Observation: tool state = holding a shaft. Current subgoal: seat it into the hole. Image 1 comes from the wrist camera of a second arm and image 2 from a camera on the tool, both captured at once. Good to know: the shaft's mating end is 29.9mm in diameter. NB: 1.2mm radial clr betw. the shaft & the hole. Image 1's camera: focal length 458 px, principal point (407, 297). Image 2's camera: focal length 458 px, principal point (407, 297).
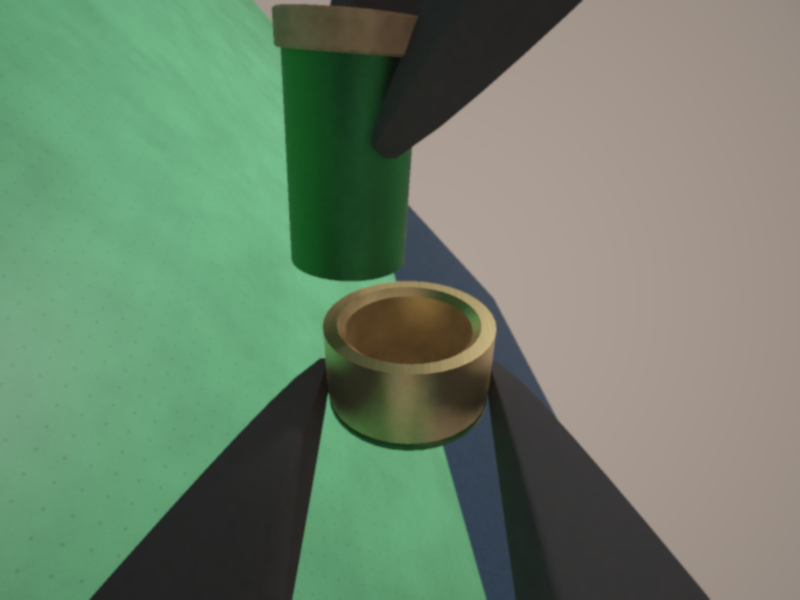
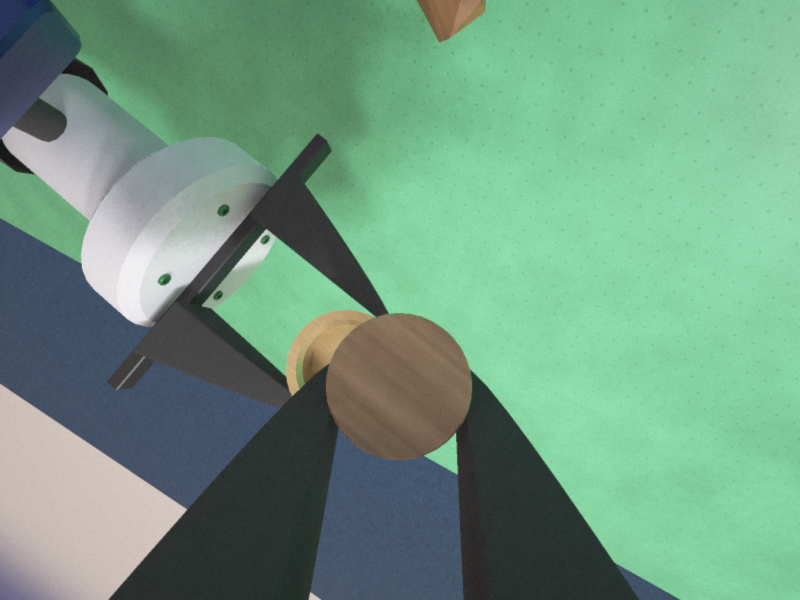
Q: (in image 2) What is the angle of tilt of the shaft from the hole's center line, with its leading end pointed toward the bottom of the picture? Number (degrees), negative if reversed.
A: -3

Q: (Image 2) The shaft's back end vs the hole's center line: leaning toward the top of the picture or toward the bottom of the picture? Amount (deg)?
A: 3° down

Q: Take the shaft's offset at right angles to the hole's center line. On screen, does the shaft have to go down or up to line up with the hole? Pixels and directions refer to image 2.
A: Down
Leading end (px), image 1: (348, 257)
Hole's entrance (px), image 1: (409, 320)
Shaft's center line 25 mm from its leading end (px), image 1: (349, 162)
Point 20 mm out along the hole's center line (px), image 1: (410, 247)
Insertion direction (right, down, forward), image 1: [-0.01, 0.87, 0.49]
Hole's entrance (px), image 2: (345, 368)
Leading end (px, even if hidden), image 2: (403, 358)
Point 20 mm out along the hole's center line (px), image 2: (337, 373)
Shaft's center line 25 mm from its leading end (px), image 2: (401, 368)
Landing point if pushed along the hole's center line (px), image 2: (403, 357)
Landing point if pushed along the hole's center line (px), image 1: (350, 293)
